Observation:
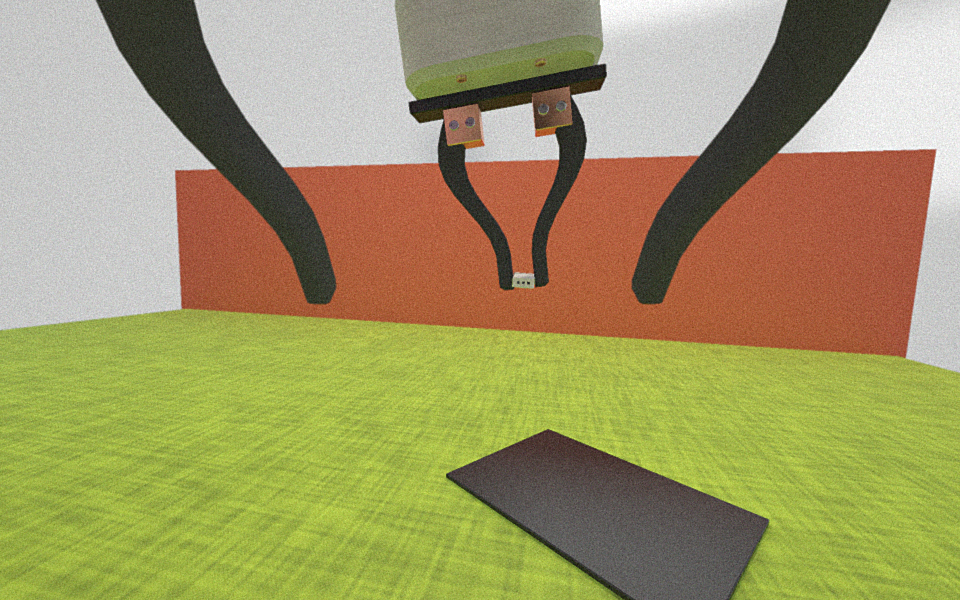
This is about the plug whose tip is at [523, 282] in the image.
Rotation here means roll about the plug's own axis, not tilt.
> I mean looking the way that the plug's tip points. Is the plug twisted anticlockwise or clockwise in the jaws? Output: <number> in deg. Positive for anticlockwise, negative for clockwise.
11
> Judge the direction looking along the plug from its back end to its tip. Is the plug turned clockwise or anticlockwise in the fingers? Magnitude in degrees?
11 degrees anticlockwise
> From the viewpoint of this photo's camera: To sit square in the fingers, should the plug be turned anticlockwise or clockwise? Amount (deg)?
11 degrees anticlockwise
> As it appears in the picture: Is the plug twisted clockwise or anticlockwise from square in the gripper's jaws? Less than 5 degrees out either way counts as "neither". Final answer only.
Clockwise
